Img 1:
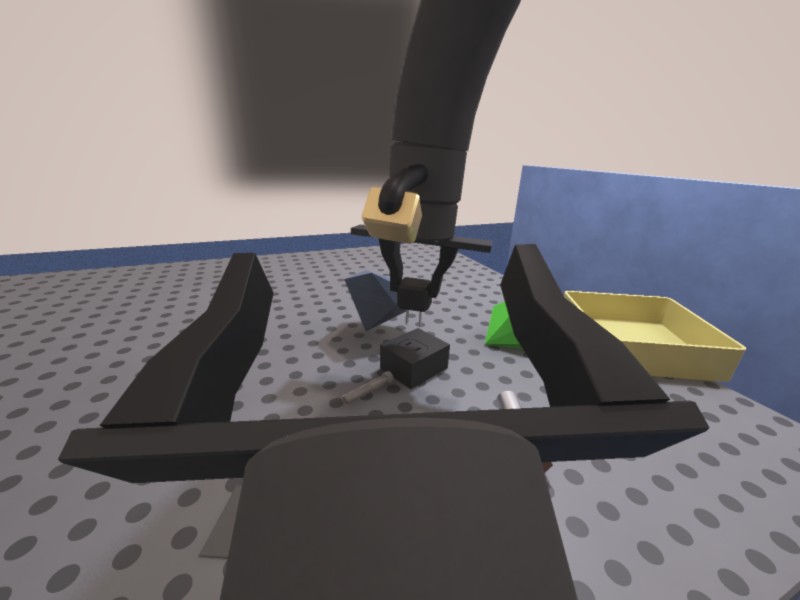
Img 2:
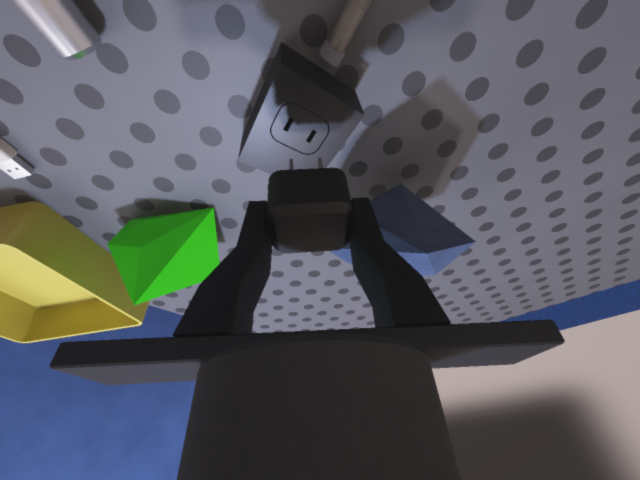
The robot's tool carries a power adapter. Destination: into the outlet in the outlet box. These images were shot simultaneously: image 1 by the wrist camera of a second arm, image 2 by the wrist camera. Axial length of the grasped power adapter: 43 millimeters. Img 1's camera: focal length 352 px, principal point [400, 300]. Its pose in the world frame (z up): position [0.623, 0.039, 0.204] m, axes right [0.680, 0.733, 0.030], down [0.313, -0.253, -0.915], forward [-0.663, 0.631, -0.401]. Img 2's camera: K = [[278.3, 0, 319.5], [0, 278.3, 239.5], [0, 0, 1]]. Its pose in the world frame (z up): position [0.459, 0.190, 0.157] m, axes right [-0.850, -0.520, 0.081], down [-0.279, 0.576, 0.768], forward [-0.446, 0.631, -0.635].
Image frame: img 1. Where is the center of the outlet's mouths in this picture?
[413, 346]
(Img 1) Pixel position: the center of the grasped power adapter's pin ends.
[413, 324]
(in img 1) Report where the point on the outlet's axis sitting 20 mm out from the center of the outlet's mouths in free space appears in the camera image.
[414, 328]
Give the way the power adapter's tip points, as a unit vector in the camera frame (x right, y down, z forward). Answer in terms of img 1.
[-0.03, 0.91, 0.41]
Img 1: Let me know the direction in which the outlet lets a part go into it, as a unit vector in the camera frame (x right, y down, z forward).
[-0.03, 0.92, 0.40]
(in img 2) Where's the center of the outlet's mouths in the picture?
[300, 130]
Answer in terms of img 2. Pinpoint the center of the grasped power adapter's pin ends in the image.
[305, 163]
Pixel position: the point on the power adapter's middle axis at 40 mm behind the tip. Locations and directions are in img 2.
[310, 229]
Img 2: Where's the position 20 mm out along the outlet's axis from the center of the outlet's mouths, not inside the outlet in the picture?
[301, 154]
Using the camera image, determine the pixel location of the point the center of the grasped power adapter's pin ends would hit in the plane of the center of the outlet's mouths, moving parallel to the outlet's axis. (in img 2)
[303, 137]
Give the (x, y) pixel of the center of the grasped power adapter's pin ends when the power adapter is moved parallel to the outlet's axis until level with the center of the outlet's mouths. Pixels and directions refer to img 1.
[412, 344]
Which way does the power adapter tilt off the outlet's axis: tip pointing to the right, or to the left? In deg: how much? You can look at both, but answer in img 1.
0 deg
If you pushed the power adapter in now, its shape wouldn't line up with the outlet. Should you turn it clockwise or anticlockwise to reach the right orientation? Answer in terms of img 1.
Turn it clockwise.
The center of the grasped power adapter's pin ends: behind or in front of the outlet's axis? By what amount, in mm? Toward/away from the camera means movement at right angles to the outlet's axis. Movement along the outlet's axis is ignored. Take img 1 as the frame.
behind, 4 mm
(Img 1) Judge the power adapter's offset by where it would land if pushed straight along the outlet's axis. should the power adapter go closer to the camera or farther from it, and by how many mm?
closer to the camera, 4 mm
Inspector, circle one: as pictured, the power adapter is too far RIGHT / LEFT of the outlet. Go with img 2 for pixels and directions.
Right
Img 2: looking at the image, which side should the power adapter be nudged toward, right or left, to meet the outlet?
left
